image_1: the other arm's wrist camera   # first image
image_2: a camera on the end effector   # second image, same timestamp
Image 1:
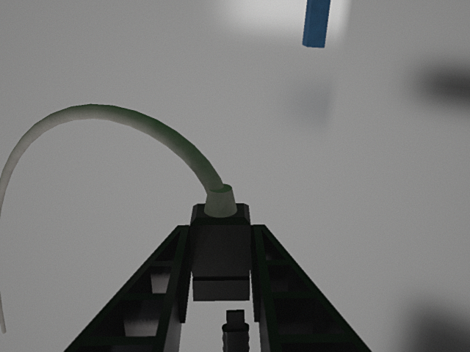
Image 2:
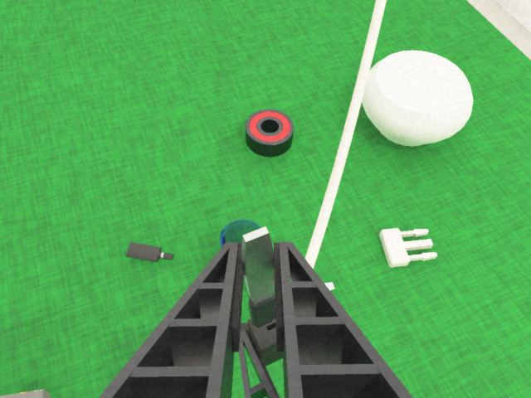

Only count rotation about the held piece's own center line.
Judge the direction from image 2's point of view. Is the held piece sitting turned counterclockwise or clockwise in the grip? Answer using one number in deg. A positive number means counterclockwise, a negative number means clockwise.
23

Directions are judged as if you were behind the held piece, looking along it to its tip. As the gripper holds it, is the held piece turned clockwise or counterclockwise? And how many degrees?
Counterclockwise, 23 degrees

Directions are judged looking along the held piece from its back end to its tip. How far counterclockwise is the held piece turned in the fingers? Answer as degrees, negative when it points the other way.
23

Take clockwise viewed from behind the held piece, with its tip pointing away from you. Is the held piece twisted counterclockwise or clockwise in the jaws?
Counterclockwise
